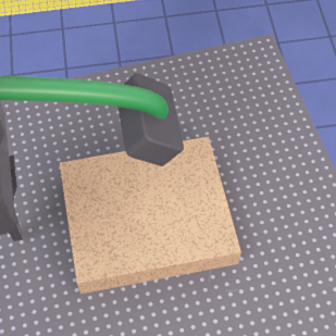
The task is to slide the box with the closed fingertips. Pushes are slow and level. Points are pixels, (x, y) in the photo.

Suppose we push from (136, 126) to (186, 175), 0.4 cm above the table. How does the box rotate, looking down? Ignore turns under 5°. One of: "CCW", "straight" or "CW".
CW
